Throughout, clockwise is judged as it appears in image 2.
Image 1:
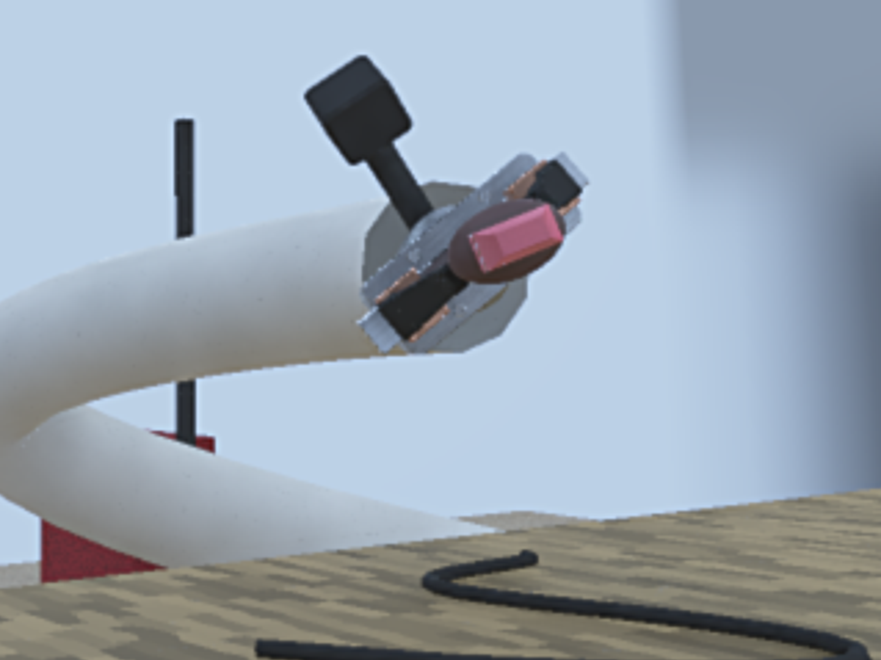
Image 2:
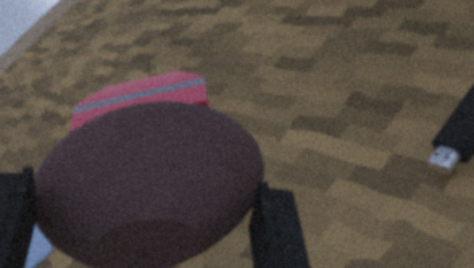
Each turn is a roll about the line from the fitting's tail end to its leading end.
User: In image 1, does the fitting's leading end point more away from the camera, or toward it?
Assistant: Toward
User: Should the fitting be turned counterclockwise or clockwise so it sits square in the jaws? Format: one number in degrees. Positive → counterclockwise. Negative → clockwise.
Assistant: -18
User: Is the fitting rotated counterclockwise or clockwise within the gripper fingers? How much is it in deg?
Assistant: Counterclockwise, 18°
